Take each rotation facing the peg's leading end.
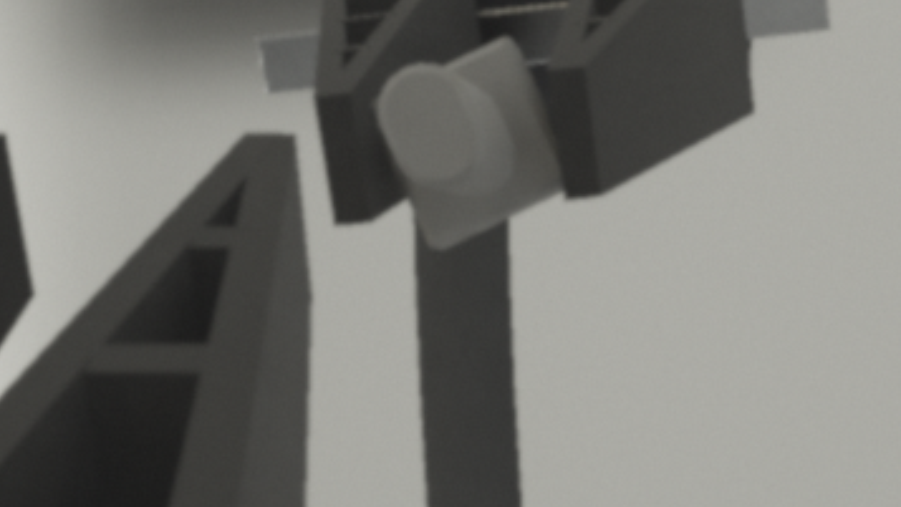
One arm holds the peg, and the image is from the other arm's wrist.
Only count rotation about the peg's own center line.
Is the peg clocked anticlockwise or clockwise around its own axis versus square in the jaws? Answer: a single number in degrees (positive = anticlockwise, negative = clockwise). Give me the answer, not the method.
+19
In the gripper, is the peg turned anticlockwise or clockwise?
anticlockwise
